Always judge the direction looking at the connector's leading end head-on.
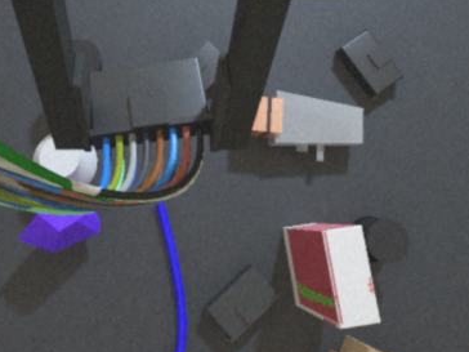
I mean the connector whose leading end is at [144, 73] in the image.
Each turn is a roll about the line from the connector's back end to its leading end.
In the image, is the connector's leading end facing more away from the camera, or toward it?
Away
